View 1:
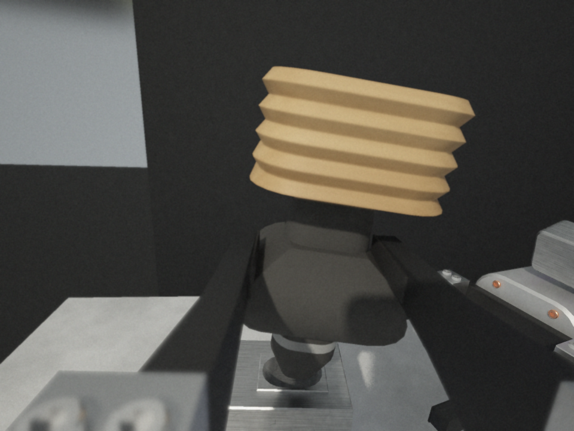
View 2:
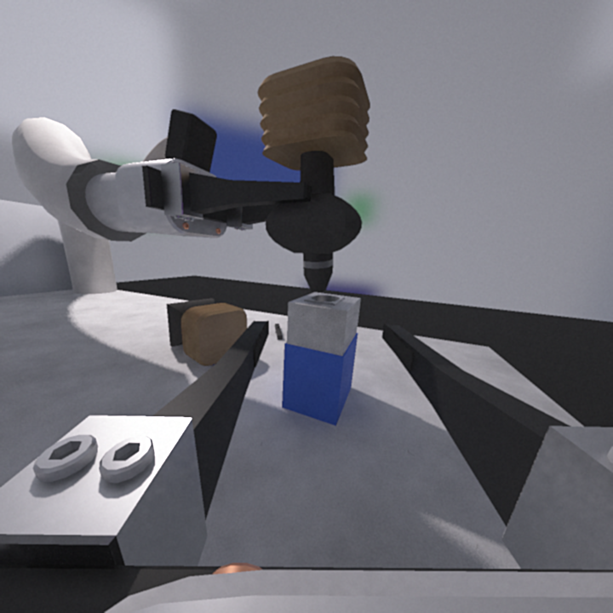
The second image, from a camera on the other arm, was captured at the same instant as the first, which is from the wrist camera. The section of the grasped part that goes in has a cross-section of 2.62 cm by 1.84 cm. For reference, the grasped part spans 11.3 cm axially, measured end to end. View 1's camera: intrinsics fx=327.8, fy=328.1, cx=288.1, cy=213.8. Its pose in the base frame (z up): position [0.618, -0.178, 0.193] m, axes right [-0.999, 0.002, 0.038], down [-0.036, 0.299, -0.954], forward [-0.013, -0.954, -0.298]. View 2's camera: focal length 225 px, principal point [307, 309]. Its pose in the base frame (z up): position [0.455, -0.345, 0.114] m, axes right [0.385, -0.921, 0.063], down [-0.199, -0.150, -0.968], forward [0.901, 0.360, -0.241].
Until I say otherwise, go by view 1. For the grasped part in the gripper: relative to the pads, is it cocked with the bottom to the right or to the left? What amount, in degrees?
7° left
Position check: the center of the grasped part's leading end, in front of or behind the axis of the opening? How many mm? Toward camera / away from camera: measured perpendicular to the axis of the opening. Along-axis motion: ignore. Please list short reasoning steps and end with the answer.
View 1: bottom at [296, 369], opening at [292, 370]
View 2: bottom at [318, 289], opening at [325, 298]
Let g be the gap along the axis, d the offset away from view 1's camera, and s the offset to the right in view 1
s ≈ 2.0 mm
In view 1 it looks 0.5 mm out along the axis: 0.73 g + 0.68 d - 0.01 s = 0.5
In view 2 it looks 5.5 mm out along the axis: 0.98 g - 0.07 d - 0.17 s = 5.5
Solving: g = 5.6 mm, d = -5.2 mm
=> 5.2 mm in front
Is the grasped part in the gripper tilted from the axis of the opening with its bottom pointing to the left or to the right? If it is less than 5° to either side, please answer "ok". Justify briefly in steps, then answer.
Bottom at [296, 369]
50 mm back along its center line: [319, 266]
If it were straight, that would be at [302, 262]
The difference has a component of 17.0 px to the right
At about 2.67 px/mm, that's 17.0 / 2.67 = 6.4 mm
Its rear end leans asin(6.4 / 50) = 7° that way, so its bottom points to the left
=> Left
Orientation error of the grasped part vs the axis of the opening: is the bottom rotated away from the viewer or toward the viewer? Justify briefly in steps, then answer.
Bottom at [296, 369]
50 mm back along its center line: [319, 266]
If it were straight, that would be at [302, 262]
The difference has a component of 2.0 px toward the viewer
At about 1.17 px/mm, that's 2.0 / 1.17 = 1.7 mm
Its rear end leans asin(1.7 / 50) = 2° that way, so its bottom points away from the viewer
=> Away
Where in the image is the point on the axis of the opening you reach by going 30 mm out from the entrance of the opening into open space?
[295, 312]
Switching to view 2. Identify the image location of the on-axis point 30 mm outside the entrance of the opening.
[329, 256]
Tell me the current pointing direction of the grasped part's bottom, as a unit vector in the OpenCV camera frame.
[0.02, 0.94, 0.34]
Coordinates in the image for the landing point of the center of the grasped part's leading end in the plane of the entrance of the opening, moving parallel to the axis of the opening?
[318, 297]
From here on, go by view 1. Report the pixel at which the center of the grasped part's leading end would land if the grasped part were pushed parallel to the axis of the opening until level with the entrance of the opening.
[296, 380]
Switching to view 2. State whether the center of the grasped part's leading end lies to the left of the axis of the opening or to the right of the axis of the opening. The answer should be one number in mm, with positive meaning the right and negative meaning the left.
-5.6
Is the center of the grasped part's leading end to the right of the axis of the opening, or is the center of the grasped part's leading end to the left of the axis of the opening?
Left
